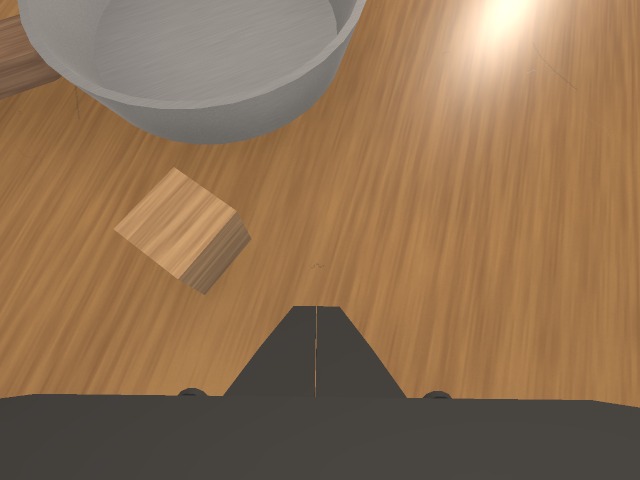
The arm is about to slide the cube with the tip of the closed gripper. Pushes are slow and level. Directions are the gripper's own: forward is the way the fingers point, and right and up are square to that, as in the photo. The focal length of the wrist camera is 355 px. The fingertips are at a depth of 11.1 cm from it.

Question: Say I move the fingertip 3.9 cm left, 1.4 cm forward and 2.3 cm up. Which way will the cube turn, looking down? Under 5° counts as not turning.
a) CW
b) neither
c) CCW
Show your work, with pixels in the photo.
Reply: The push goes from [316, 324] to [203, 241].
In the photo, it goes mostly left.
The center of mass is at [190, 234]. Projected to the push's height, it's at [182, 226].
The push's line passes through the center of mass.
Pushing left, through the center of mass, slides it with almost no turn.
Answer: b

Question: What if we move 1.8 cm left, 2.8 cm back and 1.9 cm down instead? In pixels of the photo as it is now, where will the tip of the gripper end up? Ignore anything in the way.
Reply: [240, 446]

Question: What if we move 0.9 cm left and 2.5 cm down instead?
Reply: [289, 392]

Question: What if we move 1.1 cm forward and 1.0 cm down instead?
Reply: [316, 336]
